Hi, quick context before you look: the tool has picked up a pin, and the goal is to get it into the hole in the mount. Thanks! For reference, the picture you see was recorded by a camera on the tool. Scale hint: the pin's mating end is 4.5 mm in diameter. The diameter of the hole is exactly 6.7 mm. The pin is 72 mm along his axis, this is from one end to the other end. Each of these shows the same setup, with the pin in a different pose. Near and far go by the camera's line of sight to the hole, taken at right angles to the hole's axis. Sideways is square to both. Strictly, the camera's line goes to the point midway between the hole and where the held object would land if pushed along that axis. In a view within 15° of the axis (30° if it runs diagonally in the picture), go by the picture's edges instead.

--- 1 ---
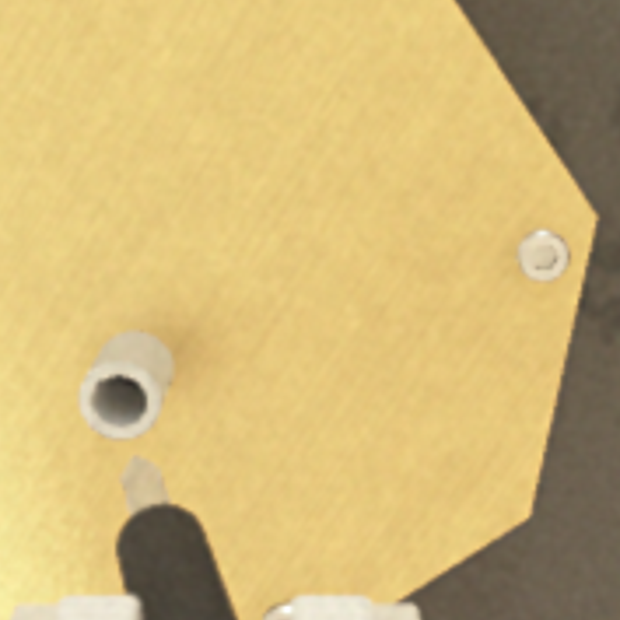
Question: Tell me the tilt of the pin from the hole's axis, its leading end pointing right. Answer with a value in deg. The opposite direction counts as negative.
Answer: -13
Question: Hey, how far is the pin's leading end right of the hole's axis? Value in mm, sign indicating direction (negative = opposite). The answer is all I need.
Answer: +4
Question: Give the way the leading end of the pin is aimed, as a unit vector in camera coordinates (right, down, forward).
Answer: [-0.25, -0.24, 0.94]
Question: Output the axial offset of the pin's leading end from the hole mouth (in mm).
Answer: 10 mm

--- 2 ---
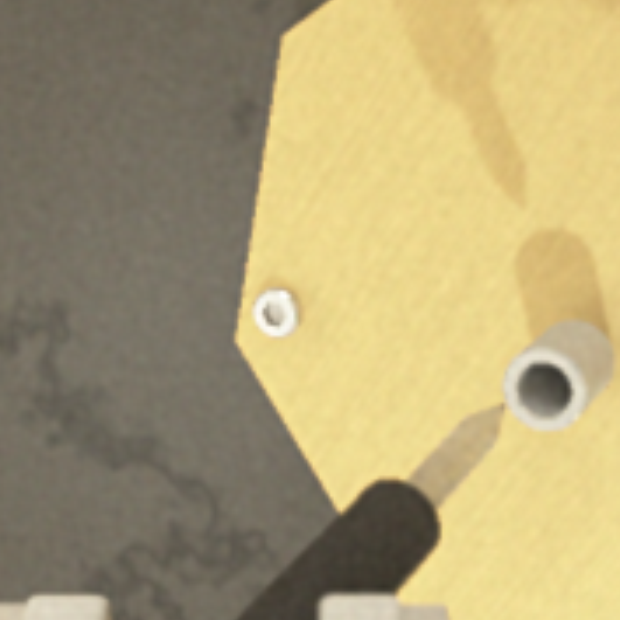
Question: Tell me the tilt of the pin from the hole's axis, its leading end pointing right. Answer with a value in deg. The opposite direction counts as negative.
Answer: +6
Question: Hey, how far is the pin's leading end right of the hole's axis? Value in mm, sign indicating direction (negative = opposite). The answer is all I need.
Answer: -2
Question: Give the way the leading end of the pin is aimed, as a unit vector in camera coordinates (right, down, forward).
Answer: [0.48, -0.38, 0.80]
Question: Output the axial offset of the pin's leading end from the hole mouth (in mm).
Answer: 8 mm

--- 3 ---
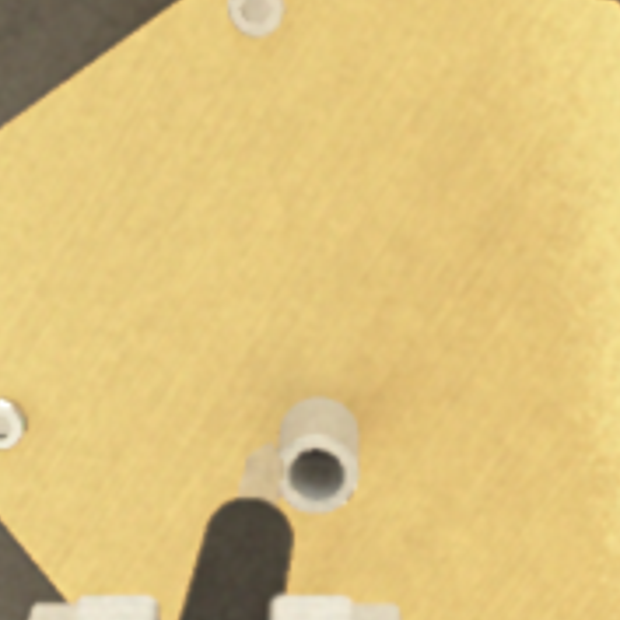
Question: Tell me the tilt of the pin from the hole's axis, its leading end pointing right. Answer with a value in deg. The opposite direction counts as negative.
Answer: +2
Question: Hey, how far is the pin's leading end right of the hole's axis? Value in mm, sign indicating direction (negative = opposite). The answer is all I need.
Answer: -6
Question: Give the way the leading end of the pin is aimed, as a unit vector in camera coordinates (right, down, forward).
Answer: [0.02, -0.27, 0.96]
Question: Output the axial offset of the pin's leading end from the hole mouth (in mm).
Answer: 3 mm
